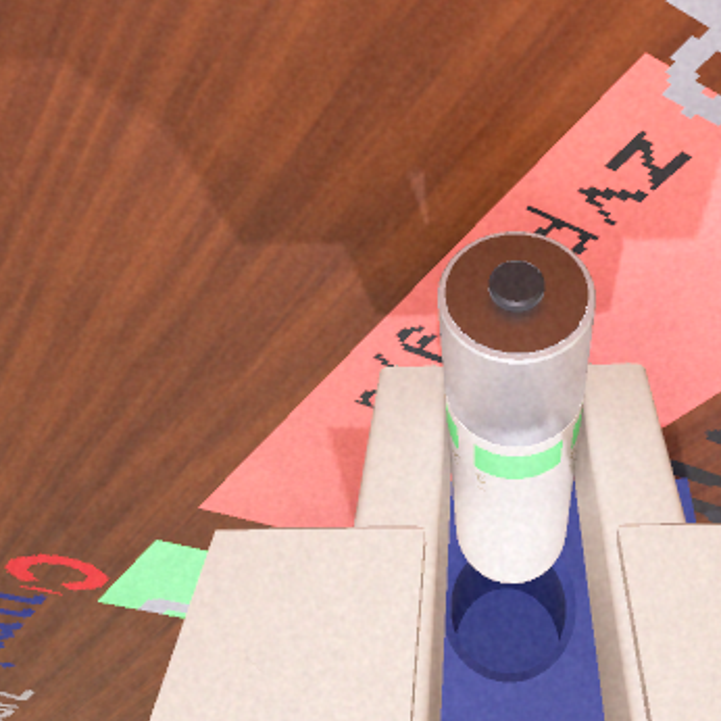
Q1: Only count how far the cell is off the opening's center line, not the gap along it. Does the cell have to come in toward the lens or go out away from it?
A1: in
